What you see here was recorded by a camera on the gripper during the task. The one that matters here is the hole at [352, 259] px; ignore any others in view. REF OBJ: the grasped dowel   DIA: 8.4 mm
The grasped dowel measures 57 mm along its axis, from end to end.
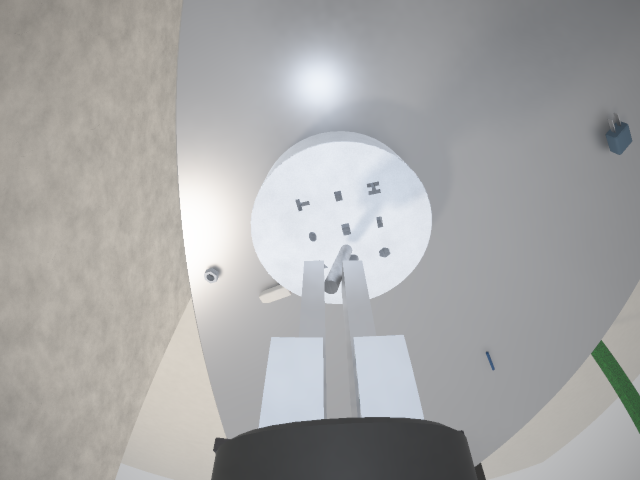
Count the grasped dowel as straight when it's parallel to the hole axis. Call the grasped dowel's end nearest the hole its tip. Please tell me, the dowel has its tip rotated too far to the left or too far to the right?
Too far to the right.
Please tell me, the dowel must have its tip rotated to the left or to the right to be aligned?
To the left.
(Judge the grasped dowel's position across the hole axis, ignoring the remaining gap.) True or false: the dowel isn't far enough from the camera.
True
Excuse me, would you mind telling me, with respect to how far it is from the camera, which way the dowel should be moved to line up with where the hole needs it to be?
Farther from the camera
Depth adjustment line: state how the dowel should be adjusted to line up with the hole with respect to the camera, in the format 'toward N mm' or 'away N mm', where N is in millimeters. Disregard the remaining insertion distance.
away 14.4 mm
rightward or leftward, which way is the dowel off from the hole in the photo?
leftward
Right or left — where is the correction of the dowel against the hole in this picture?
Right
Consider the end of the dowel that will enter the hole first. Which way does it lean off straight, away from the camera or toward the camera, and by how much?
Away from the camera, 12°
